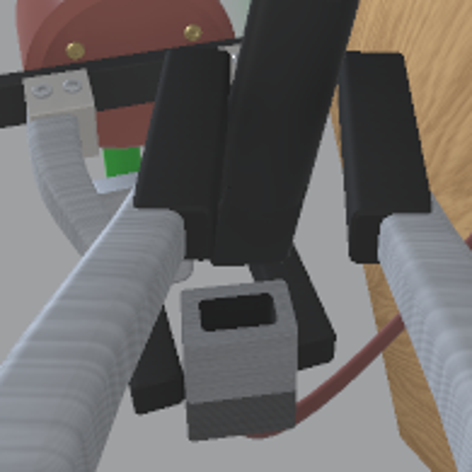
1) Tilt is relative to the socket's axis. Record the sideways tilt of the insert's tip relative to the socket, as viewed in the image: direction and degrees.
Left, 11°
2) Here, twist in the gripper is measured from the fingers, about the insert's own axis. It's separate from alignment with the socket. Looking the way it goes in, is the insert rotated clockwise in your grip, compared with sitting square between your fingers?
No
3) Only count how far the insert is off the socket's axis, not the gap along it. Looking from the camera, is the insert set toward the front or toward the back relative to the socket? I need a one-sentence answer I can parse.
It is set toward the front.
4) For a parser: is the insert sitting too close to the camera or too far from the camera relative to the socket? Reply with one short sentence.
It is too close to the camera.
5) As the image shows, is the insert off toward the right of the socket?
Yes
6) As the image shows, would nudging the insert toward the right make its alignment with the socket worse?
Yes
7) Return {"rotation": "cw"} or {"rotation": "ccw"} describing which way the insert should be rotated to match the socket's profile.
{"rotation": "cw"}
